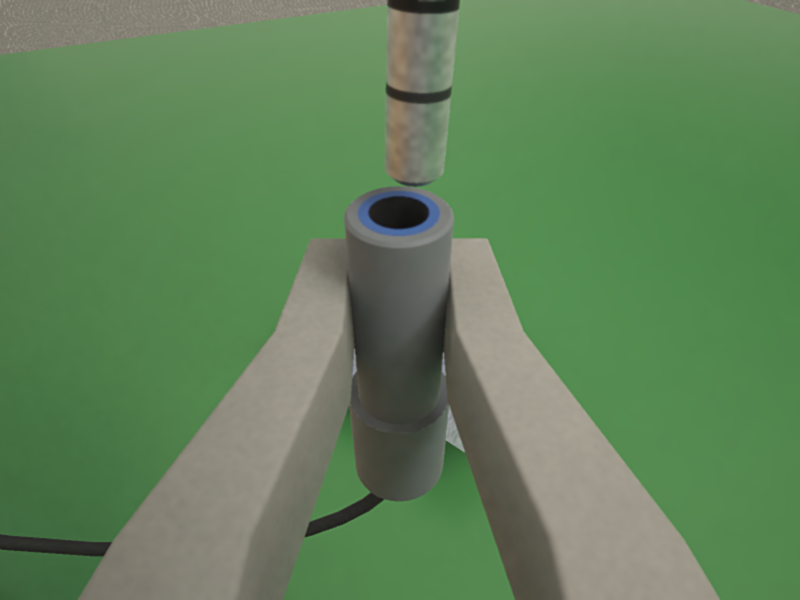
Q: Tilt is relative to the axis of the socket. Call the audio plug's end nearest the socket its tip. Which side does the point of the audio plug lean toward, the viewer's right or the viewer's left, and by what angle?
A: The viewer's left, 2°
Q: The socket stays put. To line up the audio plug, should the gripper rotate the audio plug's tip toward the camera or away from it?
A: Rotate the tip 2° away from the camera.
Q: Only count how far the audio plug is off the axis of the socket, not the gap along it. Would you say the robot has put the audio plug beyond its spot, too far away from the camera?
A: Yes
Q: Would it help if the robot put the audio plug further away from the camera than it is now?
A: No
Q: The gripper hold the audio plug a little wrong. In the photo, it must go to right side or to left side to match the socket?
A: Left side
